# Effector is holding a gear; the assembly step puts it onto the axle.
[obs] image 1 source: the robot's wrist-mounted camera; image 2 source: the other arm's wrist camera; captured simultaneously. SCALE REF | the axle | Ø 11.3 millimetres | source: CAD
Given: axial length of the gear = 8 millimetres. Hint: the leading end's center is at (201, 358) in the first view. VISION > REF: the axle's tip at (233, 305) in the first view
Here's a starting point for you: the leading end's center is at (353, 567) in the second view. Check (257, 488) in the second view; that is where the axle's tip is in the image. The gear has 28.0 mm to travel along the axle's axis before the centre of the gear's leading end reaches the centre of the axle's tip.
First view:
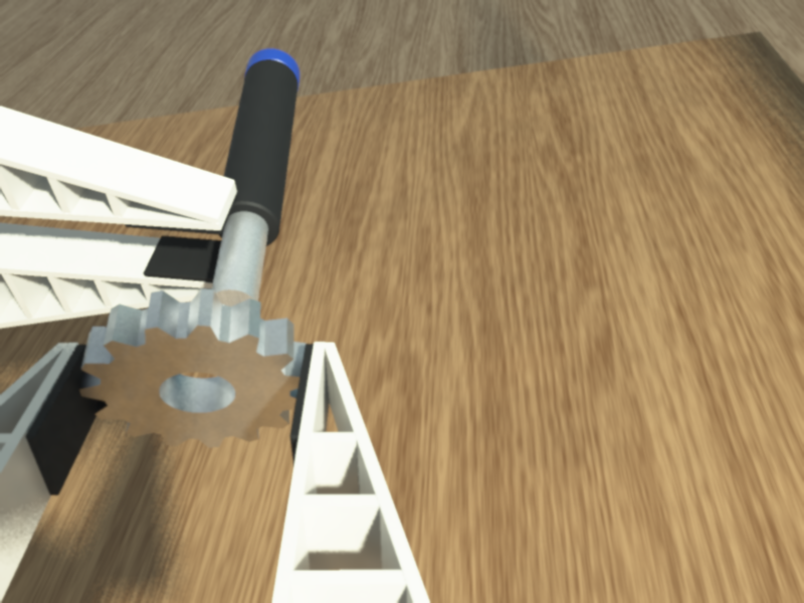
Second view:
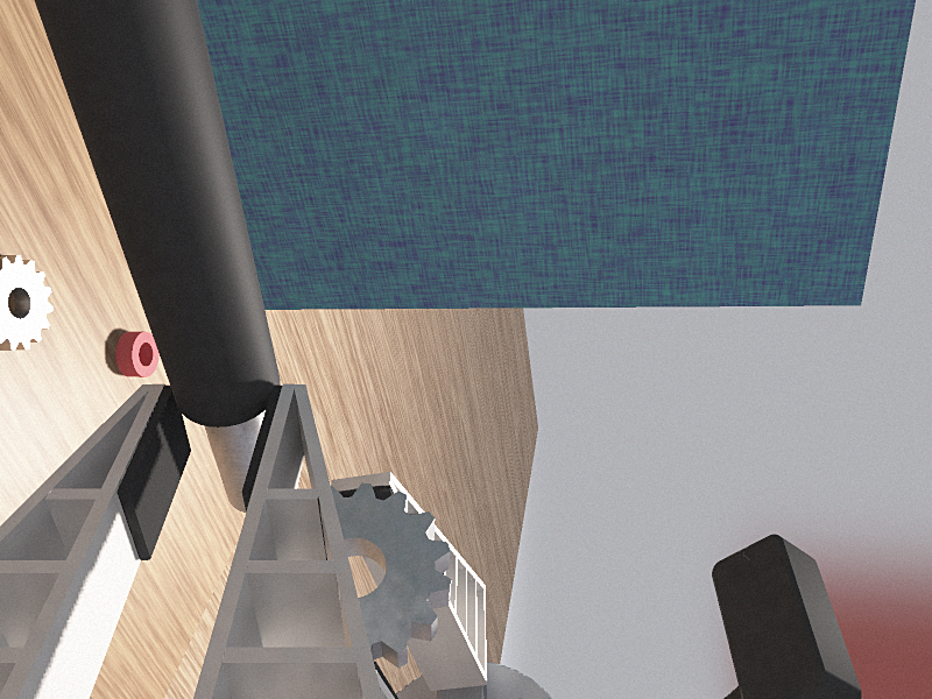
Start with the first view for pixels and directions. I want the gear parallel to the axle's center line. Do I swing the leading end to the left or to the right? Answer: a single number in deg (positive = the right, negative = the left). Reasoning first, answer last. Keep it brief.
Leading end at (201, 358)
10 mm back along its center line: (196, 401)
If it were straight, that would be at (192, 400)
The difference has a component of 4.3 px to the right
At about 5.44 px/mm, that's 4.3 / 5.44 = 0.8 mm
Its rear end leans asin(0.8 / 10) = 5° that way, so its leading end points to the left
=> 5

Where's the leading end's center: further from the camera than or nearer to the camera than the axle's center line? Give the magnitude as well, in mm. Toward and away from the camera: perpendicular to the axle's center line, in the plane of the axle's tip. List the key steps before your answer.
The first view: leading end at (201, 358), axle at (233, 305)
The second view: leading end at (353, 567), axle at (257, 488)
Let g be the gap along the axis, d the offset away from the first view's camera, and s the offset to the right in the first view
s ≈ -4.7 mm
In the first view it looks 11.3 mm out along the axis: 0.76 g + 0.65 d + 0.01 s = 11.3
In the second view it looks 14.6 mm across the axis (right is positive): -1.0 d + 0.09 s = 14.6
Solving: g = 27.8 mm, d = -15.0 mm
=> 15.0 mm nearer

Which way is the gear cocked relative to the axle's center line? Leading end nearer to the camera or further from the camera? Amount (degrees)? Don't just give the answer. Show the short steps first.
If it were straight, the gear would be seen about 53° from end-on
It's seen about 55° from end-on
Its rear end leans 55 - 53 = 2° further from the camera, so its leading end points nearer to the camera
=> 2° nearer

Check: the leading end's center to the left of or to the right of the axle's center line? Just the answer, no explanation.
left
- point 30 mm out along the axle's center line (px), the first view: (215, 411)
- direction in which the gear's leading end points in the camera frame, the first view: [-0.09, -0.77, 0.64]
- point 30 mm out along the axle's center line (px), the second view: (280, 572)
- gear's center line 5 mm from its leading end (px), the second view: (354, 578)
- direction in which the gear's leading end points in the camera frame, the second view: [0.04, -0.66, -0.75]
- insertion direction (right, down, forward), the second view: [0.00, -0.71, -0.70]
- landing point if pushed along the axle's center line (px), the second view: (339, 488)
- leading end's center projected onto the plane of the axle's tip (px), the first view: (220, 258)
